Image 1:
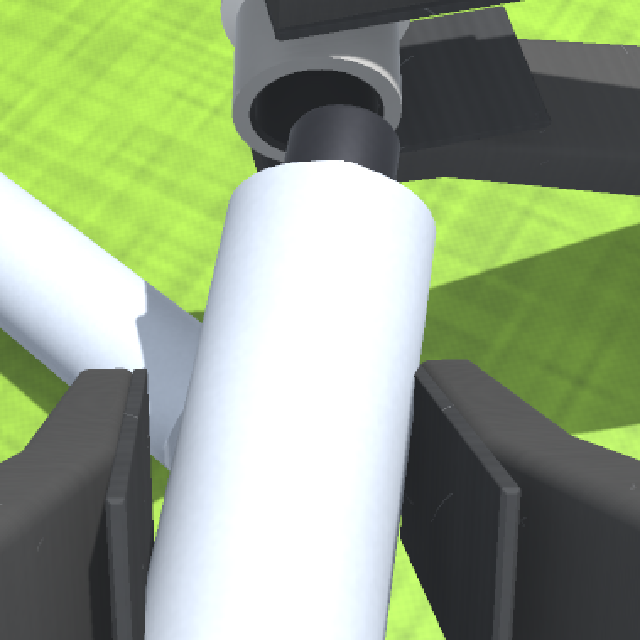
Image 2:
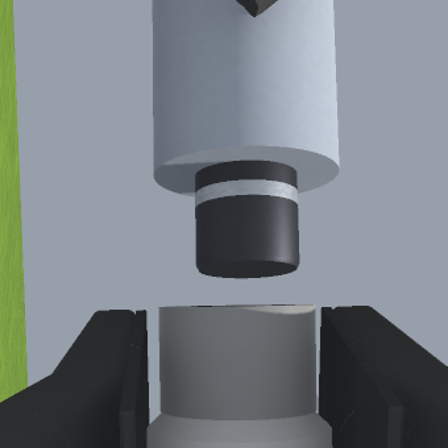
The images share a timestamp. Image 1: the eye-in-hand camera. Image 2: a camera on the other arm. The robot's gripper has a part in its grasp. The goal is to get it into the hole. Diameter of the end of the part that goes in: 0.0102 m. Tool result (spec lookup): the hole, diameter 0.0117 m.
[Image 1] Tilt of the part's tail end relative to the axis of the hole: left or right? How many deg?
8.5 degrees left
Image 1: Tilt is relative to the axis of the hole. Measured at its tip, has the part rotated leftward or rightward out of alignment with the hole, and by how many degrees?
Rightward, 8.5°
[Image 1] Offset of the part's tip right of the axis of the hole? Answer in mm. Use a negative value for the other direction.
2.6
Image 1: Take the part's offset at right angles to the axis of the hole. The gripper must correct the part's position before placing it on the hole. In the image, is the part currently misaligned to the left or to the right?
To the right
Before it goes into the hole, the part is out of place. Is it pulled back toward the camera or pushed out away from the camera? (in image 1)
Pulled back
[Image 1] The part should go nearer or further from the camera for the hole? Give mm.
Further, 0.7 mm.
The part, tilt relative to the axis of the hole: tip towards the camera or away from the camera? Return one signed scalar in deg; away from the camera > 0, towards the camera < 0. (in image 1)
1.2
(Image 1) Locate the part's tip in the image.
(344, 139)
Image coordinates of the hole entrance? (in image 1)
(316, 115)
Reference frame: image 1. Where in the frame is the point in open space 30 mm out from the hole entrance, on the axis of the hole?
(316, 404)
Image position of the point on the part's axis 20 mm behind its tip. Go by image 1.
(312, 327)
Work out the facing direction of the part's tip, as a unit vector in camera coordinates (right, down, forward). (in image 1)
[0.19, -0.90, 0.40]
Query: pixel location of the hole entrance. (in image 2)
(236, 305)
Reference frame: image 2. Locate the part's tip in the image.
(247, 269)
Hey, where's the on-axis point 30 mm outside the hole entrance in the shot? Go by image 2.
(232, 10)
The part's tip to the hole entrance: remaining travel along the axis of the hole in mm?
3.6 mm
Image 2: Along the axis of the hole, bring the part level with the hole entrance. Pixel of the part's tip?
(248, 305)
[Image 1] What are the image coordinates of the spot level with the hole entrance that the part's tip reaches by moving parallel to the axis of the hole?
(344, 108)
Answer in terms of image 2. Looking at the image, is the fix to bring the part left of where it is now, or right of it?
The fix is to bring it left.
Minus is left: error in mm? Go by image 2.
1.2 mm
